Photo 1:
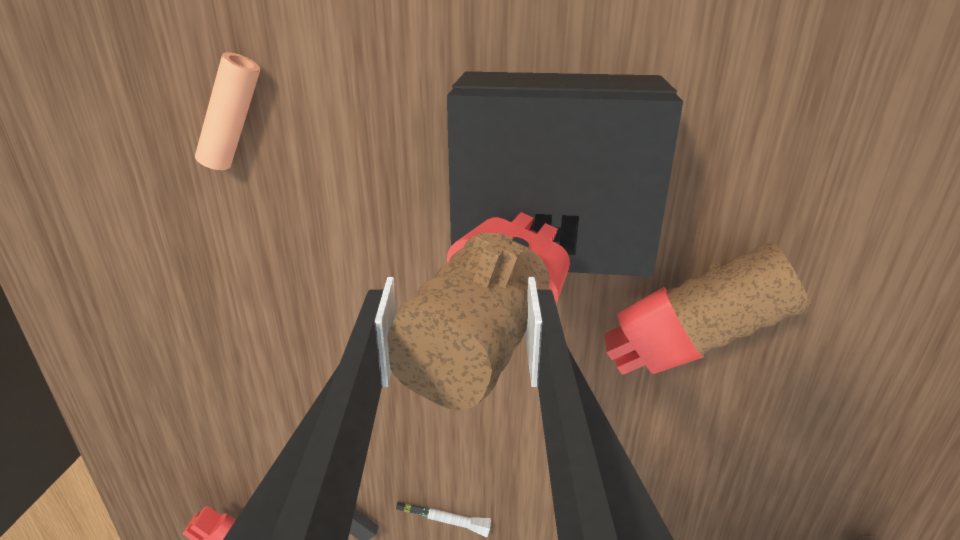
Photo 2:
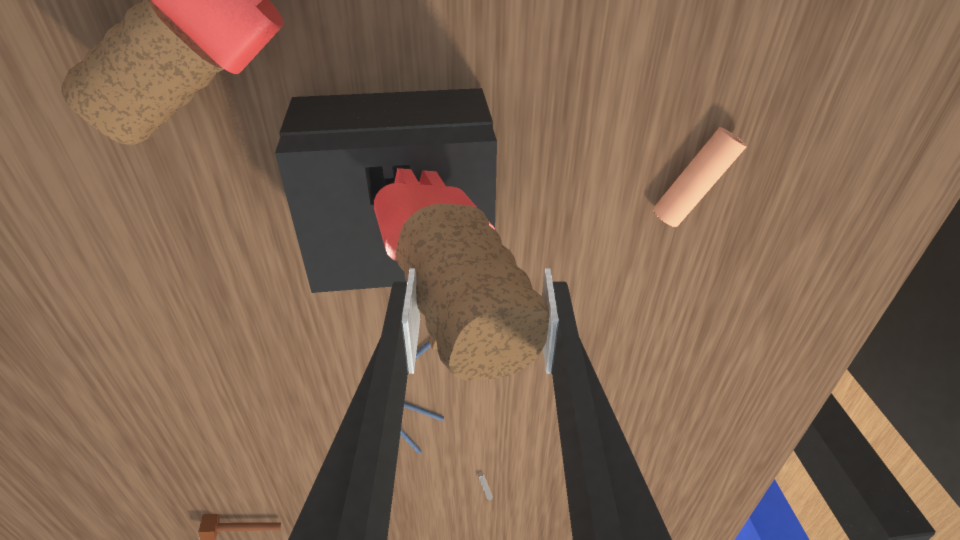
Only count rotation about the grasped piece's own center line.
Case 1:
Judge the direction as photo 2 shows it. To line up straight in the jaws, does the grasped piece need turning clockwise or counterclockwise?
Counterclockwise
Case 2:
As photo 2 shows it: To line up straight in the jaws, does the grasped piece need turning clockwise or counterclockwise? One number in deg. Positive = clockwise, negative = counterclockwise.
-17
